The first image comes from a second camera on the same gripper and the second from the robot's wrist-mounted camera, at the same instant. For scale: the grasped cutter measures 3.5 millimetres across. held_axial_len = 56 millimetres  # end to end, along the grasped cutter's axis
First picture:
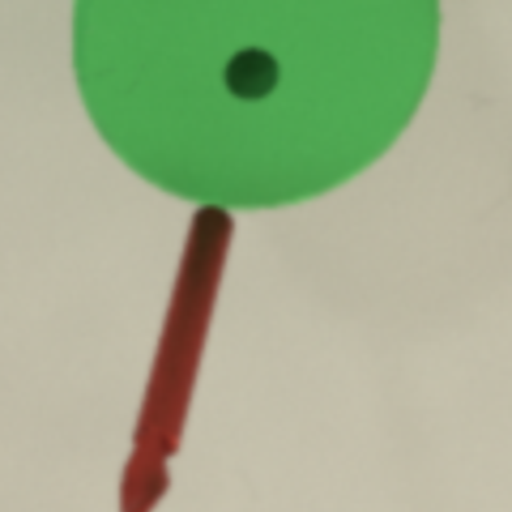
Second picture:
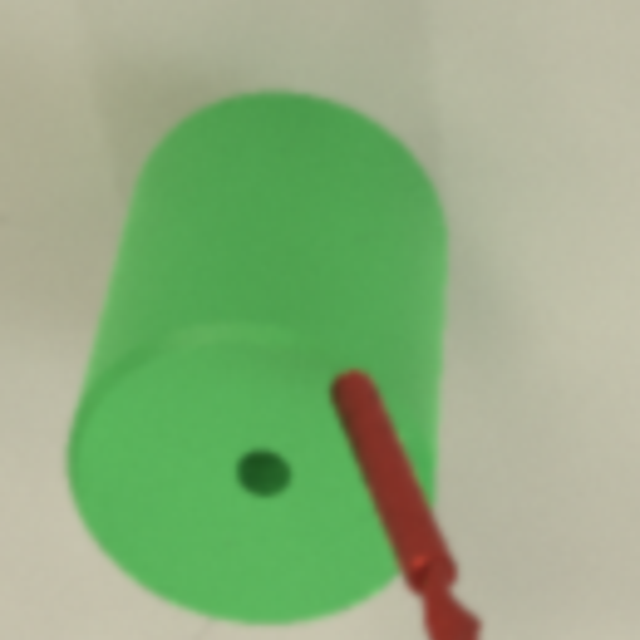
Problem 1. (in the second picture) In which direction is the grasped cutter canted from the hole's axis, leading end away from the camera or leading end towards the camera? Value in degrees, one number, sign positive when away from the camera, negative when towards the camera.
6
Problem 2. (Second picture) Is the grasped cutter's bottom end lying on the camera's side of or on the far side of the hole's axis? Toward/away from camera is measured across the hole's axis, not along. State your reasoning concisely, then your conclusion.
The second picture: leading end at (351, 389), hole at (263, 473)
The first picture: leading end at (213, 219), hole at (251, 74)
Let g be the gap along the axis, d the offset away from the second picture's camera, and s the offset to the right in the second picture
s ≈ 5.6 mm
In the second picture it looks -7.0 mm out along the axis: 0.59 g + 0.81 d - 0.02 s = -7.0
In the first picture it looks 10.3 mm out along the axis: 0.44 g - 0.89 d + 0.09 s = 10.3
Solving: g = 2.0 mm, d = -10.0 mm
Final answer: camera's side
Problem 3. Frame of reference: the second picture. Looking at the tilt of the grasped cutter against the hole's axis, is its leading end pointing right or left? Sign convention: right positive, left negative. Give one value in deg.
-15
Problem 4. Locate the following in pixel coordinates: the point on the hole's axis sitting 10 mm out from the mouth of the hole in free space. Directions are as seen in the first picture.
(260, 138)
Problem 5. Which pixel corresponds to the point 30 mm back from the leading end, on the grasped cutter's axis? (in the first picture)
(141, 496)
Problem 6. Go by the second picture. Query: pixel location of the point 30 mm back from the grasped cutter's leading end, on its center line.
(451, 622)
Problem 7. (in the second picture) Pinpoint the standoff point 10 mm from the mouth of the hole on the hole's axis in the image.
(251, 554)
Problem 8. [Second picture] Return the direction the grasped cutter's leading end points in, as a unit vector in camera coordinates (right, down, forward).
[-0.29, -0.63, 0.72]
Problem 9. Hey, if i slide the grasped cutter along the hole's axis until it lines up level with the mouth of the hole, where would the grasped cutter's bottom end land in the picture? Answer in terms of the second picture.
(353, 373)
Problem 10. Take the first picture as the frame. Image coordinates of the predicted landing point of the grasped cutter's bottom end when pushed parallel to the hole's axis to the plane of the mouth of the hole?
(212, 206)
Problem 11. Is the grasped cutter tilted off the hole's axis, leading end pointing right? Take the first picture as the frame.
yes
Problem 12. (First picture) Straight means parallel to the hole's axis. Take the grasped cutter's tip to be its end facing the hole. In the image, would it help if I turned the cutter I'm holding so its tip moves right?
No
